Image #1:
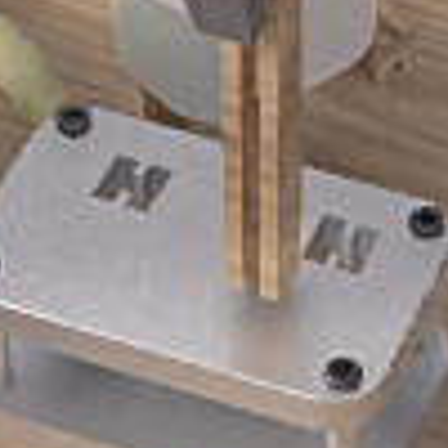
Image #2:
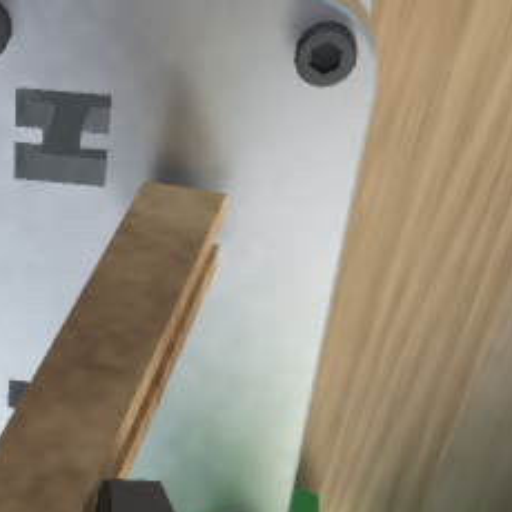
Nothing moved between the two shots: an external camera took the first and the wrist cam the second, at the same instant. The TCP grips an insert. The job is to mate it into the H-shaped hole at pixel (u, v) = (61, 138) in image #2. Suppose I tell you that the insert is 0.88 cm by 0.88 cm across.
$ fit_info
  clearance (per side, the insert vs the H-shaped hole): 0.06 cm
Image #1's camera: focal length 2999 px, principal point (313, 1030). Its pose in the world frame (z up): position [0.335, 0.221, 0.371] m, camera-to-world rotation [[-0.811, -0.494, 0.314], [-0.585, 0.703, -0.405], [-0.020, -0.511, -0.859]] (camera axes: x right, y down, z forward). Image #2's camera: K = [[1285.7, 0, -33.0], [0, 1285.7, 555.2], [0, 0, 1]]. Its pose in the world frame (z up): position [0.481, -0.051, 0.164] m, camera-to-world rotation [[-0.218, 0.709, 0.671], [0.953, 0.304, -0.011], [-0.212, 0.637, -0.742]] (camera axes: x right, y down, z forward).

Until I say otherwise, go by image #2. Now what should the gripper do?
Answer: Swing the insert's back end 7.2° right and 3.0° toward the camera, pivoting on its tip. Shift the insert 1.5 cm left and 0.4 cm toward the camera. Then slide it straight in.
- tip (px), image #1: (263, 277)
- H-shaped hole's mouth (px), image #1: (341, 244)
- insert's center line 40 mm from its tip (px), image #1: (261, 48)
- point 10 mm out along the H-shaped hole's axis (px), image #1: (340, 196)
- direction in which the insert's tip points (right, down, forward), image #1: [-0.01, 0.62, 0.78]
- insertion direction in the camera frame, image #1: [0.02, 0.51, 0.86]
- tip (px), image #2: (180, 225)
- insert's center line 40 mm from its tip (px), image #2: (74, 440)
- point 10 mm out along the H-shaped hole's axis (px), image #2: (45, 177)
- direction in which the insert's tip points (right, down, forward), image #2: [0.34, -0.63, 0.70]
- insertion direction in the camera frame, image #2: [0.21, -0.64, 0.74]
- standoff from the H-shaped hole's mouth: 0.3 cm
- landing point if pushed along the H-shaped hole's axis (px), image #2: (182, 213)
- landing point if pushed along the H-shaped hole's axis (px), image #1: (264, 291)
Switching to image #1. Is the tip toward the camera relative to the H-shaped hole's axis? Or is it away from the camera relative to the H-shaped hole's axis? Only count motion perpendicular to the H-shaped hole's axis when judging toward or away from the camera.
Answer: toward
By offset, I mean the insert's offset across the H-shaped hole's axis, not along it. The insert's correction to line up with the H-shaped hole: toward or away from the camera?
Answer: Away
